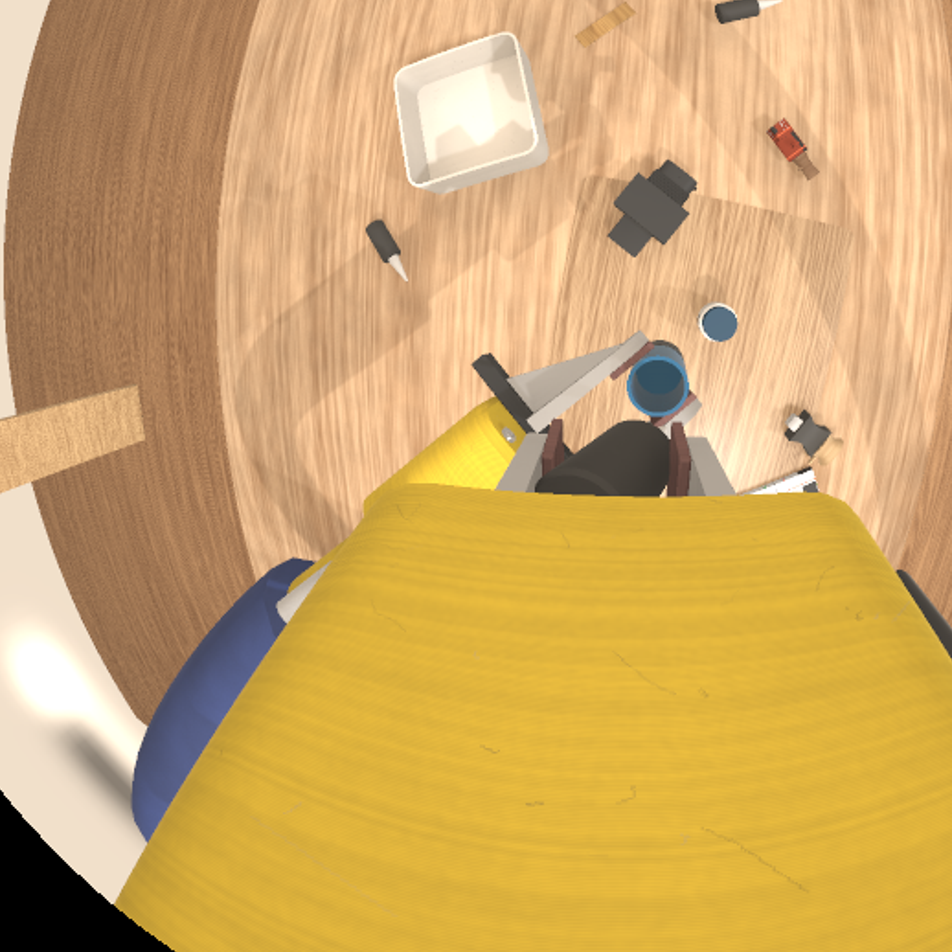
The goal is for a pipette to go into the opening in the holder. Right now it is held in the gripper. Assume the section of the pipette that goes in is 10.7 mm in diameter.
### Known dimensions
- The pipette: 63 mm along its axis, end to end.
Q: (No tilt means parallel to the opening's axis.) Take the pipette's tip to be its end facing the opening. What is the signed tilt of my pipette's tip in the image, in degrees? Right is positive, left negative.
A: 13°
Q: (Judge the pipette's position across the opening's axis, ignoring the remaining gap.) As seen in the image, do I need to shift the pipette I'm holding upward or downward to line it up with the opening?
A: upward
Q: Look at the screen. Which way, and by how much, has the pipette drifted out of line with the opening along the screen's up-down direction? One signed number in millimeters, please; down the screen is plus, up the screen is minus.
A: +10.8 mm
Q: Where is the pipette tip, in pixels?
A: (663, 429)
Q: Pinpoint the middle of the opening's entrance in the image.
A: (657, 386)
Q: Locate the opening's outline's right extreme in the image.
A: (684, 386)
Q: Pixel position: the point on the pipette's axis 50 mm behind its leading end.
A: (602, 493)
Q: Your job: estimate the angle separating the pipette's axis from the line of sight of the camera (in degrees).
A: 20°
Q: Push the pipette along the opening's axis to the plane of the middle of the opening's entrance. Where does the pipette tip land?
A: (663, 421)
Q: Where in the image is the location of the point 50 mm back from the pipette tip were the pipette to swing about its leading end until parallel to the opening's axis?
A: (660, 502)
